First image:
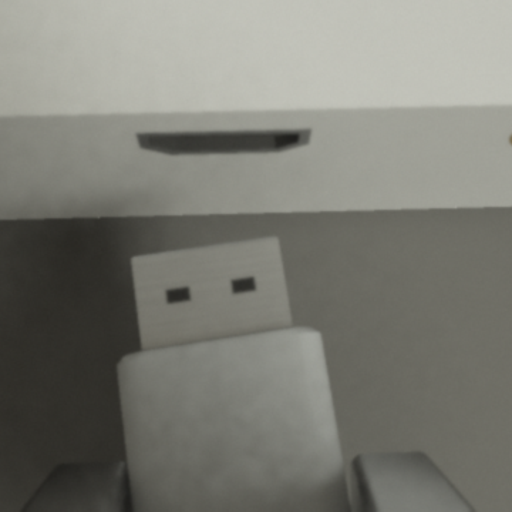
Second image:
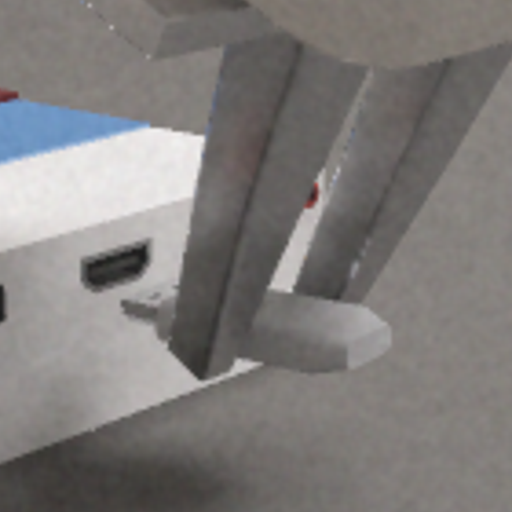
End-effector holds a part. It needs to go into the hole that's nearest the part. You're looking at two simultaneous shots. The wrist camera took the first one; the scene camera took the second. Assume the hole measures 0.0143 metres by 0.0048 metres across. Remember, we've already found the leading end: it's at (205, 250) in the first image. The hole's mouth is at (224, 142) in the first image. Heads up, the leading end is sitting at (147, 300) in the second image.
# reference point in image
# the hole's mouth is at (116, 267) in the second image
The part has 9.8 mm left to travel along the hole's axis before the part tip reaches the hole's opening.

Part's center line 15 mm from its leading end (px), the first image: (227, 408)
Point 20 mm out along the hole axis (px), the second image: (197, 288)
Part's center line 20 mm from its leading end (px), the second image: (241, 320)
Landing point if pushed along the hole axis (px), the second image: (108, 289)
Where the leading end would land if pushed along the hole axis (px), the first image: (204, 154)
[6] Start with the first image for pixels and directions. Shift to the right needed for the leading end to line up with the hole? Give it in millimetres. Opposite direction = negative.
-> 2
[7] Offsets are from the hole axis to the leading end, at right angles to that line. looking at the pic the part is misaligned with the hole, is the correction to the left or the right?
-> to the right
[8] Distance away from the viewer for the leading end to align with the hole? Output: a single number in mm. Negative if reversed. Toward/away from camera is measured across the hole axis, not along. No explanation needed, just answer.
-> -4
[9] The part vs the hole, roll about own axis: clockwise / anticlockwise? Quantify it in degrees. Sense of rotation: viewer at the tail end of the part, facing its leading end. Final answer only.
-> 0 degrees
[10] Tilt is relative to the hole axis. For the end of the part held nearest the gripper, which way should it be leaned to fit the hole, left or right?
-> left
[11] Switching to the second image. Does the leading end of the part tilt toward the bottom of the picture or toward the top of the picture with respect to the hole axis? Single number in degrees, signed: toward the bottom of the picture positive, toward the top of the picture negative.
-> 3
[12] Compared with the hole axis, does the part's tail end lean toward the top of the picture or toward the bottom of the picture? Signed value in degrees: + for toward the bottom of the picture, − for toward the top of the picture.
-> -3
